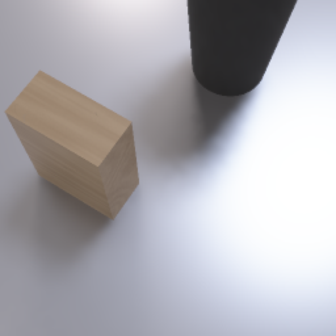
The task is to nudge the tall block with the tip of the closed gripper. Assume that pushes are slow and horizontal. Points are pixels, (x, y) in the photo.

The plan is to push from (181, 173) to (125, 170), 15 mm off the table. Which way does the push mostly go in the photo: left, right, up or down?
left

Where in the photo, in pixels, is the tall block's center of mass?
(79, 151)

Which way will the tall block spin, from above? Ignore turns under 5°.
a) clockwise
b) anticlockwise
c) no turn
c
